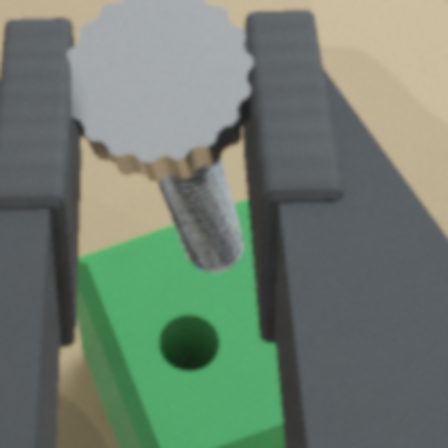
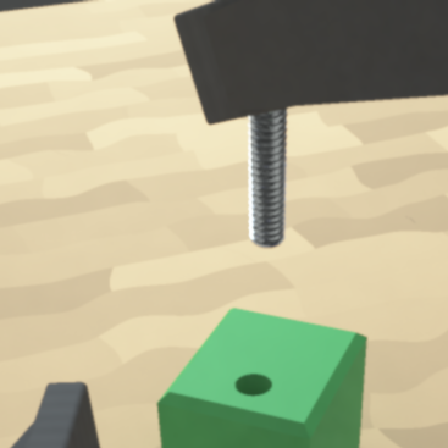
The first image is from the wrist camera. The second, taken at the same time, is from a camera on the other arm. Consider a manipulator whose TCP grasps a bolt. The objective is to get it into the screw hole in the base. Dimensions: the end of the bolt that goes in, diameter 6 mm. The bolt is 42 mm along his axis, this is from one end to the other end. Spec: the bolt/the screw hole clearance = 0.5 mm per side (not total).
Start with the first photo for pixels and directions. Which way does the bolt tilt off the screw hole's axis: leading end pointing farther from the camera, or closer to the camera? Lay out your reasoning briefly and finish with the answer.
Leading end at (214, 246)
30 mm back along its center line: (176, 133)
If it were straight, that would be at (219, 91)
The difference has a component of 39.8 px closer to the camera
At about 10.54 px/mm, that's 39.8 / 10.54 = 3.8 mm
Its upper end leans asin(3.8 / 30) = 7° that way, so its leading end points farther from the camera
Final answer: Farther
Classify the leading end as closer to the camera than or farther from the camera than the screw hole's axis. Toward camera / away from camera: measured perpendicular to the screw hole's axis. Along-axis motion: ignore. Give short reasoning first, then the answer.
The first photo: leading end at (214, 246), screw hole at (189, 342)
The second photo: leading end at (267, 238), screw hole at (253, 384)
Let g be the gap along the axis, d the offset away from the first photo's camera, and s the offset to the right in the first photo
s ≈ 2.4 mm
In the first photo it looks 9.6 mm out along the axis: 0.37 g + 0.93 d - 0.02 s = 9.6
In the second photo it looks 24.5 mm out along the axis: 0.81 g + 0.42 d + 0.42 s = 24.5
Solving: g = 29.8 mm, d = -1.5 mm
Final answer: Closer
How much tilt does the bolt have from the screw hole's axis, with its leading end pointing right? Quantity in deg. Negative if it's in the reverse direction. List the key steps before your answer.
Leading end at (214, 246)
30 mm back along its center line: (176, 133)
If it were straight, that would be at (219, 91)
The difference has a component of 41.9 px left
At about 12.19 px/mm, that's 41.9 / 12.19 = 3.4 mm
Its upper end leans asin(3.4 / 30) = 7° that way, so its leading end points right
Final answer: 7
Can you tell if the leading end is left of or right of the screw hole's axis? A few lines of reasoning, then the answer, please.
Leading end at (214, 246), screw hole at (189, 342)
Gap along the axis ≈ 29.9 mm
Pushed straight in, it lands at (210, 356)
Its miss has a component of 21.3 px right
Scale that way ≈ 8.69 px/mm
Offset = 21.3 / 8.69 = 2.5 mm
Final answer: Right
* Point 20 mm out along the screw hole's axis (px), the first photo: (189, 271)
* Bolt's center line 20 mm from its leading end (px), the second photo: (268, 132)
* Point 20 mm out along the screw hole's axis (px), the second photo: (251, 291)
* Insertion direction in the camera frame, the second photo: [0.01, 0.75, 0.66]
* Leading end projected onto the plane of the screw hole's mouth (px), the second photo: (268, 382)
